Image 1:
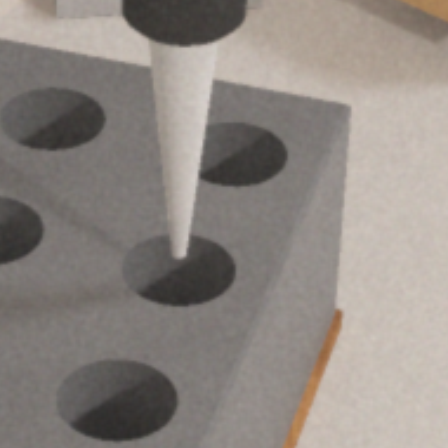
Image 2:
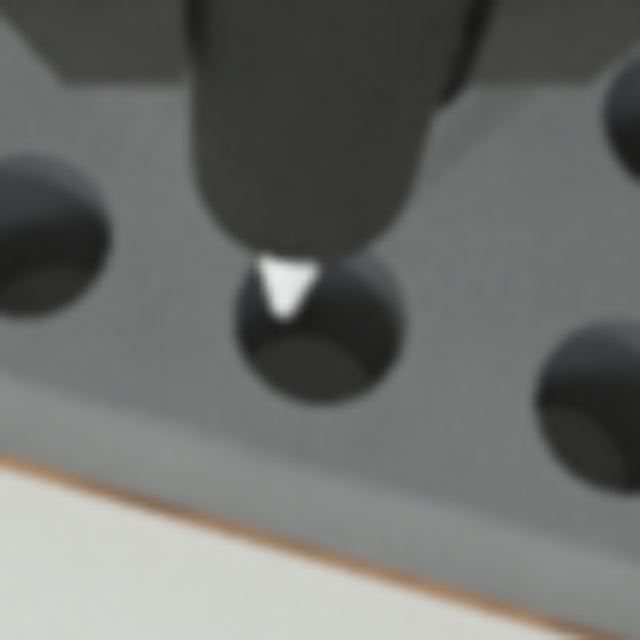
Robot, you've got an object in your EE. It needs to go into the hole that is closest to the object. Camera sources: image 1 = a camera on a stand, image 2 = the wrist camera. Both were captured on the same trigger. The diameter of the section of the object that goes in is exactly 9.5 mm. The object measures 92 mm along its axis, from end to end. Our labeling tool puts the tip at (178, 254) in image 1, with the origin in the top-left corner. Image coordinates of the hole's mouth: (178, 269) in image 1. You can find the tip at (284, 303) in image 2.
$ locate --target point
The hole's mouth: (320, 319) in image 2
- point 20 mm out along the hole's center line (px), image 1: (181, 152)
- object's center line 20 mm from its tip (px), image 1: (181, 134)
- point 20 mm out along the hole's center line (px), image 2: (333, 257)
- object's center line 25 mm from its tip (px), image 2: (295, 217)
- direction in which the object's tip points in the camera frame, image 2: [0.00, 0.33, 0.94]
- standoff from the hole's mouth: 6 mm
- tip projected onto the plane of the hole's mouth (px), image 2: (282, 318)
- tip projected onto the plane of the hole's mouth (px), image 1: (178, 285)
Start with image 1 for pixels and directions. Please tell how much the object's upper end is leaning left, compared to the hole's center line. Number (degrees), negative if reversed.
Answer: 0.0
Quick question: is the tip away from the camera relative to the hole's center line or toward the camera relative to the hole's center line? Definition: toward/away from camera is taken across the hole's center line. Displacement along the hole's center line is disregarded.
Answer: toward
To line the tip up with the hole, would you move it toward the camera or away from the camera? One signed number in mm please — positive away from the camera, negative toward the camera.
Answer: 3
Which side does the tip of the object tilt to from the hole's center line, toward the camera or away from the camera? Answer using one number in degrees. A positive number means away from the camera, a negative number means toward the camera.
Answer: -0.1
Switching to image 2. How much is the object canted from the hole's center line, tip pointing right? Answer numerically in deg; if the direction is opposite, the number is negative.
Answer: -0.1
